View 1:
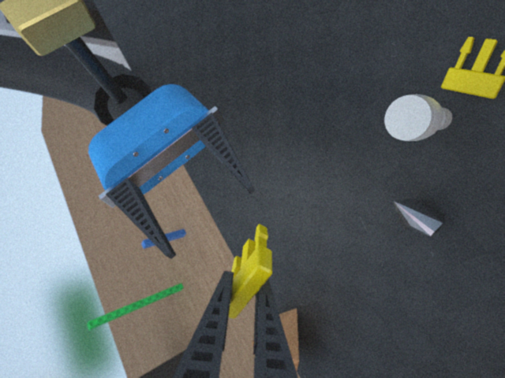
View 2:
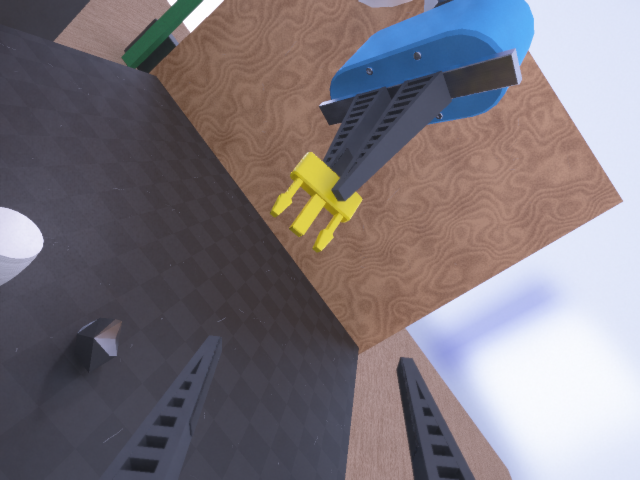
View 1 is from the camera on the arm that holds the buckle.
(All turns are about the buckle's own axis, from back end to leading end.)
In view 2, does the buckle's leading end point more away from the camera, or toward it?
toward
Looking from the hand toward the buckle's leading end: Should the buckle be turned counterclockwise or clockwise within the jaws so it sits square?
counterclockwise
